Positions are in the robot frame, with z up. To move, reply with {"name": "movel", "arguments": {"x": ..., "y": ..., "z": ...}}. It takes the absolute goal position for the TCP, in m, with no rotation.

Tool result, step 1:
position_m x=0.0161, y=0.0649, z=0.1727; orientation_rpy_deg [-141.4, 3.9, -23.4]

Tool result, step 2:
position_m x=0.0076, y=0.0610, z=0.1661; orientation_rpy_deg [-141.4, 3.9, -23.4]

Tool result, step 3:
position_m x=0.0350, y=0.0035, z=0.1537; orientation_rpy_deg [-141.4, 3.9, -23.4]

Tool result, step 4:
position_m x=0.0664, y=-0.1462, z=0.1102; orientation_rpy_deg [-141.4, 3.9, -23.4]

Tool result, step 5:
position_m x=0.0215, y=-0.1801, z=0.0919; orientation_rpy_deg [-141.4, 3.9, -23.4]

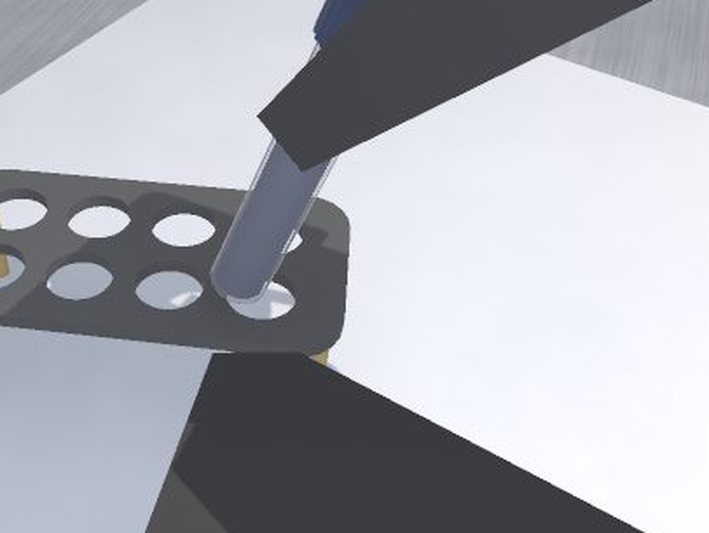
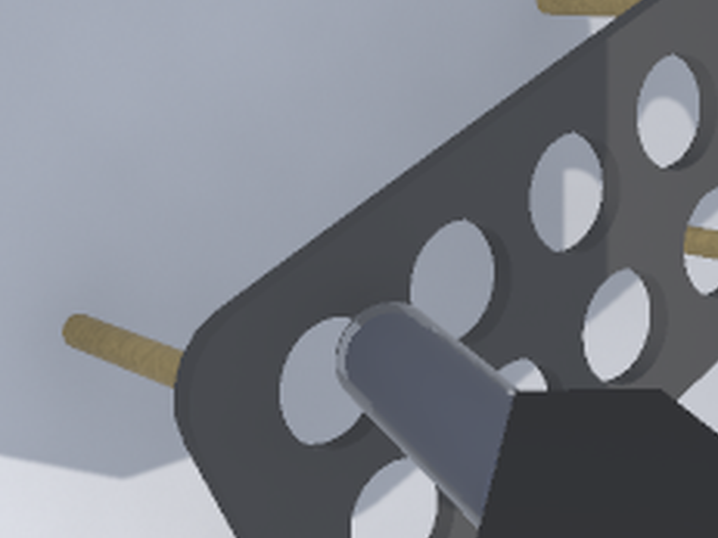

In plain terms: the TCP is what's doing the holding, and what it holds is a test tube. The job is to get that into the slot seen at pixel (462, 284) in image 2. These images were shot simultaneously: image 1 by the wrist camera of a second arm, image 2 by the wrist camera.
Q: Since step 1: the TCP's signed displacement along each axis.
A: x=0.0054, y=-0.2450, z=-0.0808
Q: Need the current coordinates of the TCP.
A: x=0.0215, y=-0.1801, z=0.0919
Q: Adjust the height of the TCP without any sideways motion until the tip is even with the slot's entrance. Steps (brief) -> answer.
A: Now at x=0.0215, y=-0.1801, z=0.0919
Move by x=0.0000, y=0.0000, z=-0.0041
x: 0.0215 + 0.0000 = 0.0215
y: -0.1801 + 0.0000 = -0.1801
z: 0.0919 - 0.0041 = 0.0878
Answer: {"name": "movel", "arguments": {"x": 0.0215, "y": -0.1801, "z": 0.0878}}
